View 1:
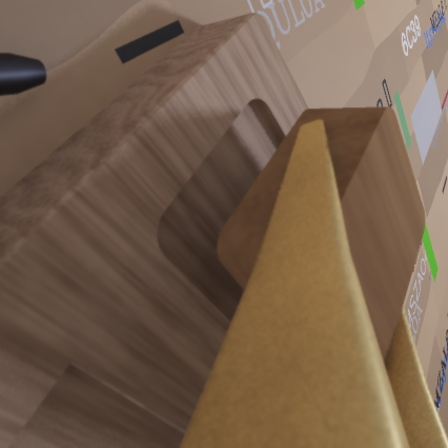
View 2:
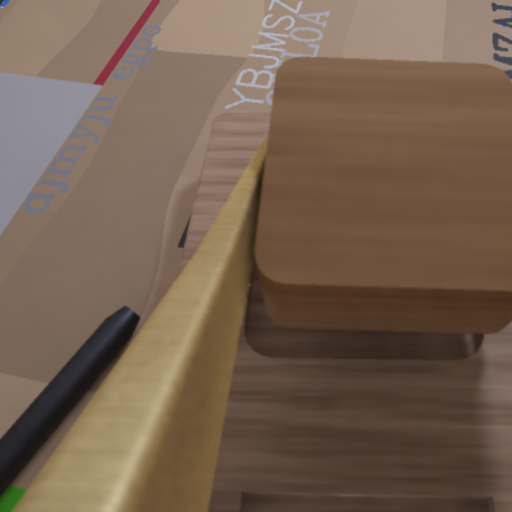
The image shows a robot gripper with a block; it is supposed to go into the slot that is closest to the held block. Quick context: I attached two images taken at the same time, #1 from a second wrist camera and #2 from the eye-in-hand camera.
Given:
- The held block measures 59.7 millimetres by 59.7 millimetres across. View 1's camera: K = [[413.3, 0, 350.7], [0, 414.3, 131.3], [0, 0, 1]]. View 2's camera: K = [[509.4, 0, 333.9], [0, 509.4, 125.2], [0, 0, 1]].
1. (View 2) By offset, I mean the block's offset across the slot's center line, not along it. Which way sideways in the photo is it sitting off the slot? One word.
right
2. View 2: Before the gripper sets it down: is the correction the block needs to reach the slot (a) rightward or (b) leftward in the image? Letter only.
b
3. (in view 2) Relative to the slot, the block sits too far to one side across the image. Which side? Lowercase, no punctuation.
right
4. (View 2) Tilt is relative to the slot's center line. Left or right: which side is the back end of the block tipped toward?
Right
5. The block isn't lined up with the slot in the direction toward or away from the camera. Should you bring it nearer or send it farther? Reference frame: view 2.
Nearer
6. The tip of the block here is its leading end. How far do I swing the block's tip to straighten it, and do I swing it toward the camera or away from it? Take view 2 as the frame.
4°, toward the camera
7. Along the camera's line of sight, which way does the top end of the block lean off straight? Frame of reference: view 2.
Toward the camera
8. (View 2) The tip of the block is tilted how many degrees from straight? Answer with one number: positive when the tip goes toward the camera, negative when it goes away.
-4°
